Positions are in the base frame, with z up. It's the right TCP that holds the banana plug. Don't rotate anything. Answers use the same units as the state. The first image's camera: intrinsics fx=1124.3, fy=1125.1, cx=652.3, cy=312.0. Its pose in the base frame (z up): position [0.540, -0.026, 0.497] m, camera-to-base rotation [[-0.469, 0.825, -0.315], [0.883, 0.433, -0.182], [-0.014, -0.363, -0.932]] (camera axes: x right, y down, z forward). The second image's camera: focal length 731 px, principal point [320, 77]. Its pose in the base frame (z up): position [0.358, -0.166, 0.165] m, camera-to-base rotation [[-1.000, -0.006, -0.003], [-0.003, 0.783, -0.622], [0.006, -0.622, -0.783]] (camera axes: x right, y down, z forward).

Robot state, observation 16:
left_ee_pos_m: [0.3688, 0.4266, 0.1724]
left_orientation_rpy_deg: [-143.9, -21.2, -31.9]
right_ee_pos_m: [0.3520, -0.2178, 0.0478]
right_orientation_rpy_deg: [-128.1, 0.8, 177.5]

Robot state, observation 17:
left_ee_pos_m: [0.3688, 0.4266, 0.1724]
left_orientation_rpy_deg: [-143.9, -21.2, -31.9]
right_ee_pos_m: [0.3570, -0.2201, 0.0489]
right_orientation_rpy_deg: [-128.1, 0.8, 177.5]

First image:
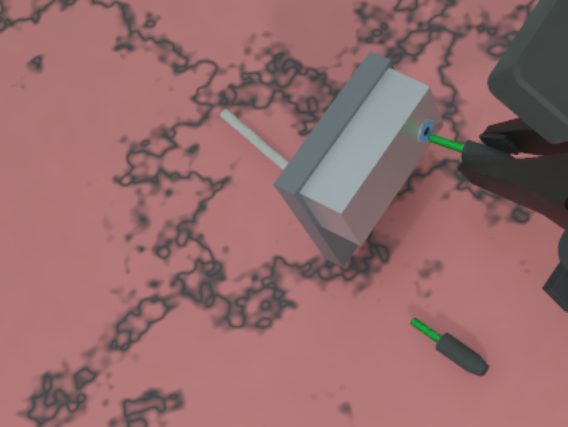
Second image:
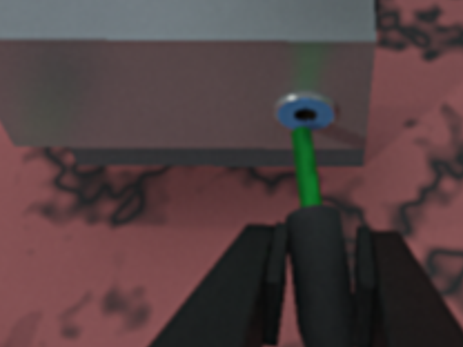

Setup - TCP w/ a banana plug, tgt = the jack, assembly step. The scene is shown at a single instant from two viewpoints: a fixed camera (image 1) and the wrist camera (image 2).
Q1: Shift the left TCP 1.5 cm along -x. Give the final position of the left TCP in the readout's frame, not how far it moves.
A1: [0.3538, 0.4266, 0.1724]
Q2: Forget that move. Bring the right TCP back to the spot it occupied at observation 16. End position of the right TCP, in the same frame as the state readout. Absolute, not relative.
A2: [0.3520, -0.2178, 0.0478]
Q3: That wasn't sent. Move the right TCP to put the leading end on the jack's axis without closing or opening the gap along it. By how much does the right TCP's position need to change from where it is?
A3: [-0.0009, 0.0000, 0.0030]
